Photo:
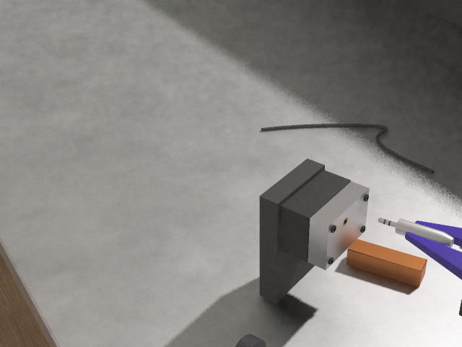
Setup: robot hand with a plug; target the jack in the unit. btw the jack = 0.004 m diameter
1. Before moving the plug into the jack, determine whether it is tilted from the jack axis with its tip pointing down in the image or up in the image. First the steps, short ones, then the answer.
Tip at (378, 219)
50 mm back along its center line: (451, 242)
If it were straight, that would be at (449, 248)
The difference has a component of 6.1 px up in the image
At about 1.57 px/mm, that's 6.1 / 1.57 = 3.9 mm
Its back end leans asin(3.9 / 50) = 4° that way, so its tip points down in the image
Answer: down
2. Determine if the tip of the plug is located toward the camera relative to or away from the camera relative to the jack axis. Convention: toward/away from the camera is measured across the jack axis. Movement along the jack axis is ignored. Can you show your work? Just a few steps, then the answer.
Tip at (378, 219), jack at (345, 221)
Gap along the axis ≈ 32.5 mm
Pushed straight in, it lands at (337, 202)
Its miss has a component of 14.8 px toward the camera
Scale that way ≈ 0.54 px/mm
Offset = 14.8 / 0.54 = 27.4 mm
Answer: toward
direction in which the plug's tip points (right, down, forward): [-0.82, -0.26, 0.52]
